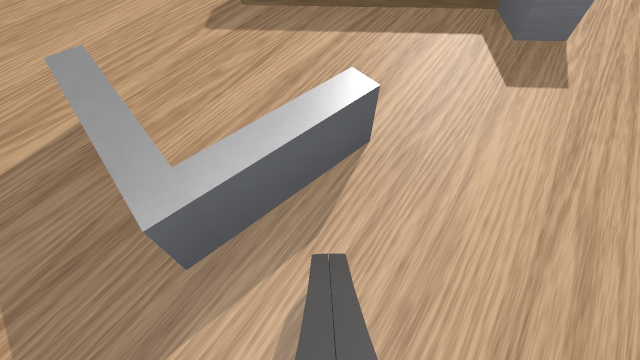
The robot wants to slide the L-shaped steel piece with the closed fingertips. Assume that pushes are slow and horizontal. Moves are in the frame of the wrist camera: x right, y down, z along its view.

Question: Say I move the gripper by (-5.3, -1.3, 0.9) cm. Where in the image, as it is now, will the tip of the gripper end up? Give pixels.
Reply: (180, 219)

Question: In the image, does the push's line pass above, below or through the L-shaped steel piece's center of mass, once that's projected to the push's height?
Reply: Below it

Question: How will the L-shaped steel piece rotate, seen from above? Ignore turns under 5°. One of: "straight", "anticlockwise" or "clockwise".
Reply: clockwise
